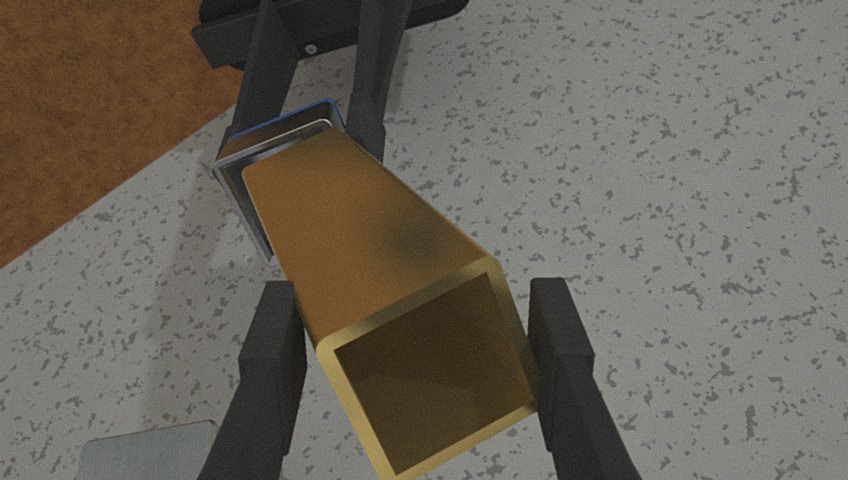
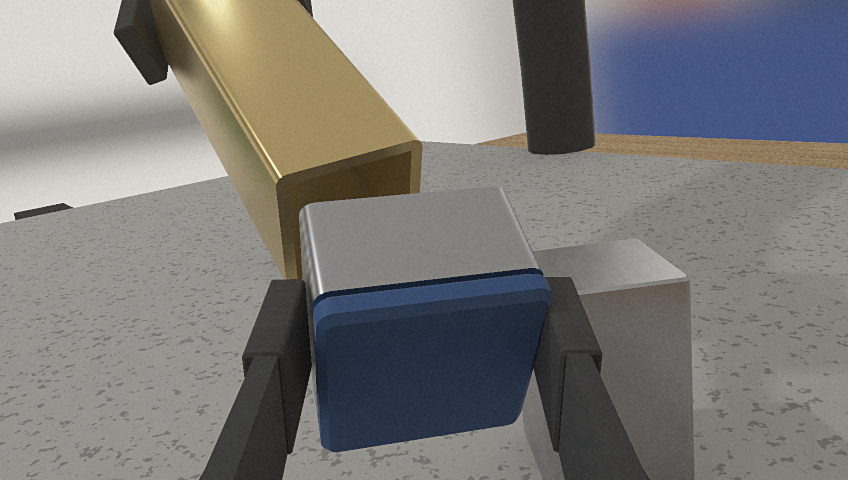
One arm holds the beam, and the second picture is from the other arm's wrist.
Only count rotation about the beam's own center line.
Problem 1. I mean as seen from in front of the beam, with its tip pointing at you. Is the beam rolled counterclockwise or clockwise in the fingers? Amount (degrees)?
clockwise, 21°

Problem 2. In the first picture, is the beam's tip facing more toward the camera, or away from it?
away

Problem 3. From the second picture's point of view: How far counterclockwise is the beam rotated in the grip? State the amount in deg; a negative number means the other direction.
-21
